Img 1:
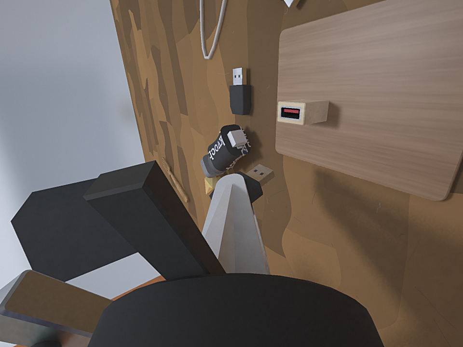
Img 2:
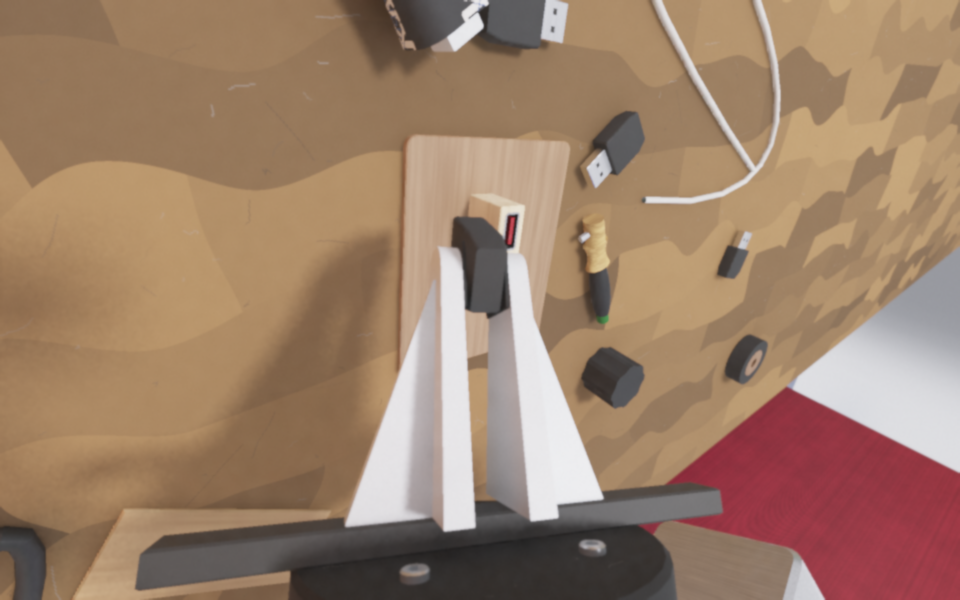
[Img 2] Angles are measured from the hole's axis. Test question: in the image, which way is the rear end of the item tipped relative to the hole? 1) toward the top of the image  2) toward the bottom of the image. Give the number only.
2
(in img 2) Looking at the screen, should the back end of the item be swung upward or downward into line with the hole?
upward
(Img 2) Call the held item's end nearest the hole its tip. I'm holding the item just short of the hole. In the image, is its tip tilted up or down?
Up
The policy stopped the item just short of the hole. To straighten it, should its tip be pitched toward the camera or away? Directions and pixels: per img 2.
Its tip should be pitched toward the camera.
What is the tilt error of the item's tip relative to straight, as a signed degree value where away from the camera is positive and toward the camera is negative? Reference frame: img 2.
+19°
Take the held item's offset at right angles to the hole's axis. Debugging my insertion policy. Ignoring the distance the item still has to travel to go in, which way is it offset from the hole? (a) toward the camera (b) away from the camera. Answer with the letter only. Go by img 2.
a
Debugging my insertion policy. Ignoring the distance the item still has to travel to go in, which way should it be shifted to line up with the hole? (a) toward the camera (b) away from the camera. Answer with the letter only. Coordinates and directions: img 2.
b
